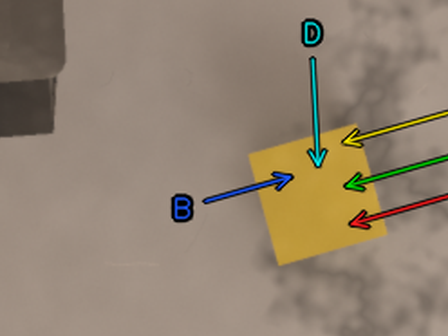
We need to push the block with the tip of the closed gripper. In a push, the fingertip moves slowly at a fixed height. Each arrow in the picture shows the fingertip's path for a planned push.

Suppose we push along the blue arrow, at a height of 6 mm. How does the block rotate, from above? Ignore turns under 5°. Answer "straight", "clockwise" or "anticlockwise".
clockwise
